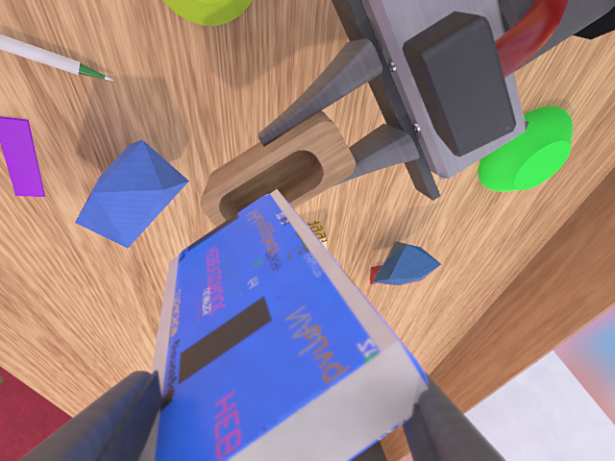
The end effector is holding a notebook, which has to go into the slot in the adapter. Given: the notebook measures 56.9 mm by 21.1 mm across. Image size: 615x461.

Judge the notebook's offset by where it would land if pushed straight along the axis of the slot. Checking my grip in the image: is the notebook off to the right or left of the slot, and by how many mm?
Left, 15 mm
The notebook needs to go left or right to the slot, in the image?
Right
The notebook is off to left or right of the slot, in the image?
Left
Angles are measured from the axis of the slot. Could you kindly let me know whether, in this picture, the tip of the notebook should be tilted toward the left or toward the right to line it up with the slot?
The tip should be tilted toward the right.
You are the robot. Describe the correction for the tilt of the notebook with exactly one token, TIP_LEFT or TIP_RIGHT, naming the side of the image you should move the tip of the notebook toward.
TIP_RIGHT
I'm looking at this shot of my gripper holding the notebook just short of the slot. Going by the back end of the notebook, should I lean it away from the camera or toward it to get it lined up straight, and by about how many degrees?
Away from the camera, 7°
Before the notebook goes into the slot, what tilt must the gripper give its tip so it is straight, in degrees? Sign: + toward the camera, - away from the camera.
+7°
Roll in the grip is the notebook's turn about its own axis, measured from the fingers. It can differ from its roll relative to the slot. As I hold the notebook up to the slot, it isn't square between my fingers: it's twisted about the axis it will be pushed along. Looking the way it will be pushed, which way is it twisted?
Counterclockwise
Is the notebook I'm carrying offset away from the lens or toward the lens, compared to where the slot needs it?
It's offset away from the lens.
